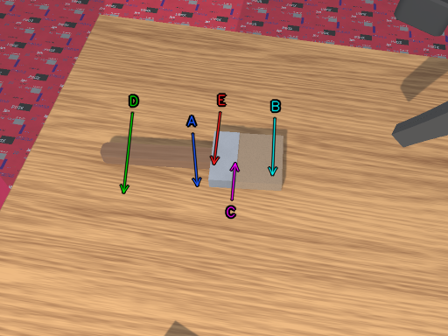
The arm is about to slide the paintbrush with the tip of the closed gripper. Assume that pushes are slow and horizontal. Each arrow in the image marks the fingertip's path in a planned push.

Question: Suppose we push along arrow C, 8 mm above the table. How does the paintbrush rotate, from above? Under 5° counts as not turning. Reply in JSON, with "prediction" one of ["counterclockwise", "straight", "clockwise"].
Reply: {"prediction": "counterclockwise"}
